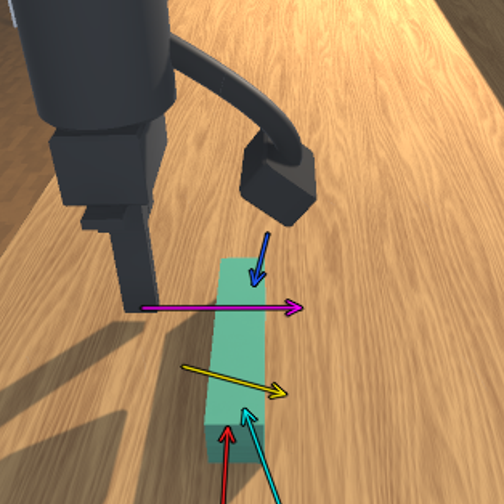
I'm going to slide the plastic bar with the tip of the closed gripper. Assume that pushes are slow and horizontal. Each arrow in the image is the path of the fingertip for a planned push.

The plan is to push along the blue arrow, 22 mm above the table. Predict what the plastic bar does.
It slides along with almost no turn.
